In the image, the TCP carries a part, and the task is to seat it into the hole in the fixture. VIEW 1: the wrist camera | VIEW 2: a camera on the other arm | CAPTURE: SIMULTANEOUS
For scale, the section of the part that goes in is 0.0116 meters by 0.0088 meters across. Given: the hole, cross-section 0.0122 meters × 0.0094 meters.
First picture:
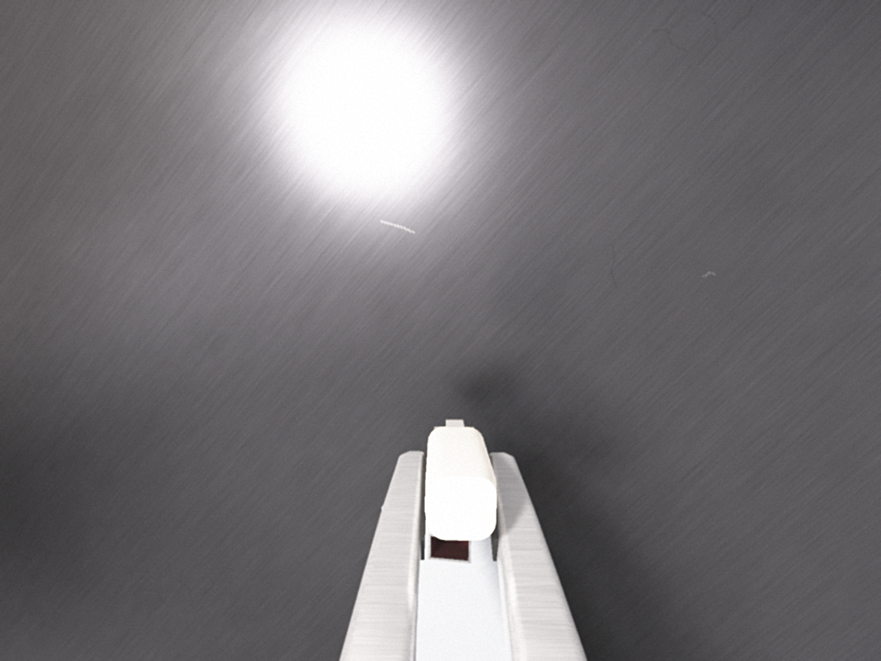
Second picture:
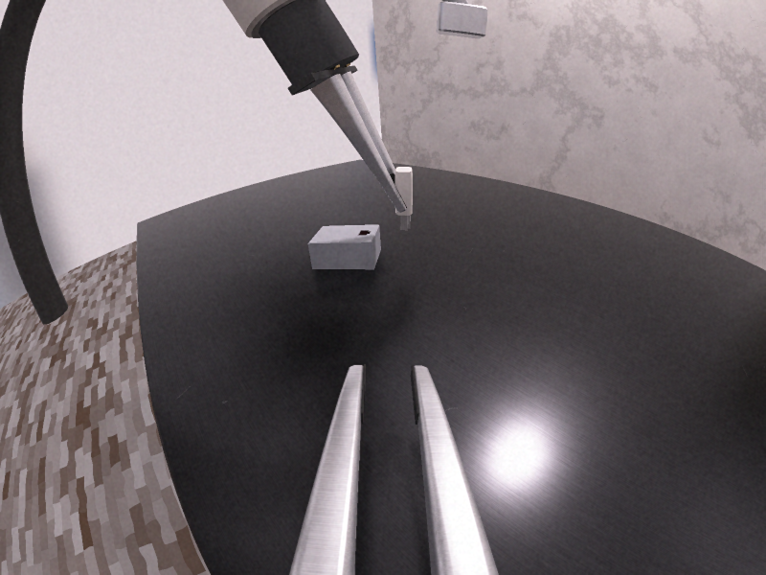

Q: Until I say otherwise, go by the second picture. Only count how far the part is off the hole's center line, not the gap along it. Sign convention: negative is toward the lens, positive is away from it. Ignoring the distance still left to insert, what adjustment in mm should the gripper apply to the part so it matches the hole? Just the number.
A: 7.2

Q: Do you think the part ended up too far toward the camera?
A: Yes

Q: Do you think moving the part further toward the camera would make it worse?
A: Yes

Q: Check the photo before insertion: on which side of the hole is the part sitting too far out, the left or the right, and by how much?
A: The right, 36.7 mm

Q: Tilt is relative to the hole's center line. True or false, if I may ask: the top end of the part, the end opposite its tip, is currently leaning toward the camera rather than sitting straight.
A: True

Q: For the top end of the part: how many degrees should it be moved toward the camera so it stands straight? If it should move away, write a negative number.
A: -9.5°
